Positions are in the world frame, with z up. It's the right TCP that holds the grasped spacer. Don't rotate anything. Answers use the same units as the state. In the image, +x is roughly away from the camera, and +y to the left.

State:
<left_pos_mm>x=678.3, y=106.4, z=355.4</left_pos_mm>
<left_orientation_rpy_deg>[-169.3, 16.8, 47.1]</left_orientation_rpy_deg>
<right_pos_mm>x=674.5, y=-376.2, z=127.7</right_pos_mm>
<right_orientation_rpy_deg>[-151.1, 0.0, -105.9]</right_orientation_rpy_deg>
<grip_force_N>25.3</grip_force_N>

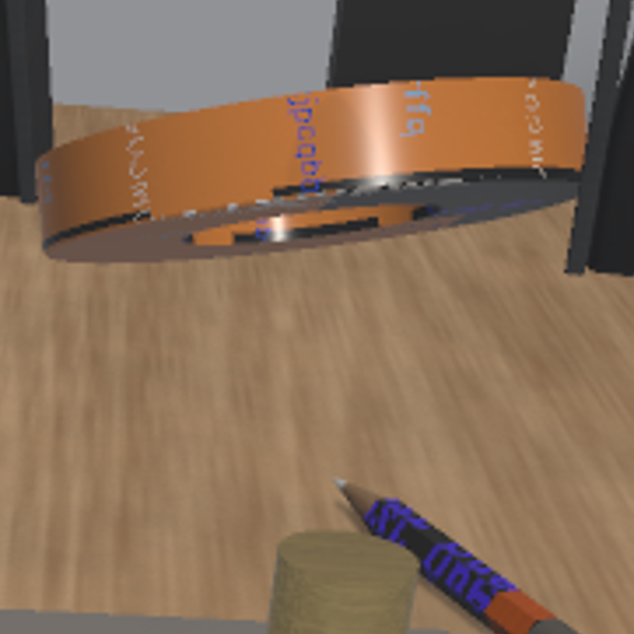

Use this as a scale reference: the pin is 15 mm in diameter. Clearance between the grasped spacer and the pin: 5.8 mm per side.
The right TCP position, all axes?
x=674.5, y=-376.2, z=127.7
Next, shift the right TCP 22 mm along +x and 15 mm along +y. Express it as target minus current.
x=22.0, y=15.0, z=0.0
